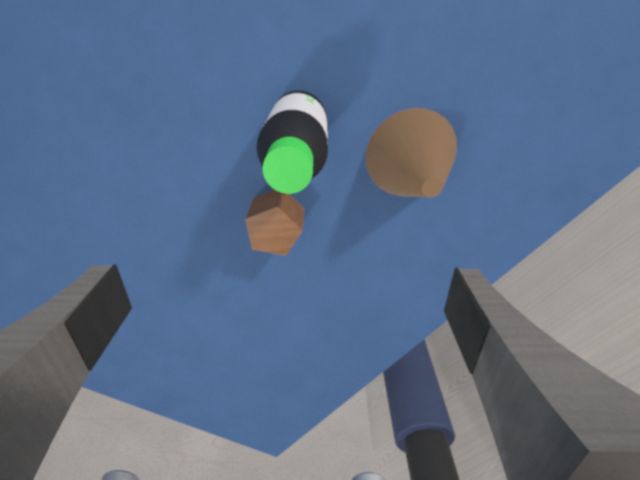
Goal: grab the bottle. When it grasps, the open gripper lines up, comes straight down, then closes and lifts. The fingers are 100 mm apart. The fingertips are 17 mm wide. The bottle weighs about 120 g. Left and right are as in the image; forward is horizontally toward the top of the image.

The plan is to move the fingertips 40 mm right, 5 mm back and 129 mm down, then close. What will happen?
A finger hits the bottle on the way in.

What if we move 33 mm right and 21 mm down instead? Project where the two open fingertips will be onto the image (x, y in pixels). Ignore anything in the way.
(243, 250) and (523, 252)

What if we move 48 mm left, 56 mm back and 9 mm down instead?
(58, 378) and (299, 380)

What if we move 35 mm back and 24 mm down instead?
(176, 314) and (415, 316)

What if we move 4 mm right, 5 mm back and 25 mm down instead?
(170, 255) and (435, 257)
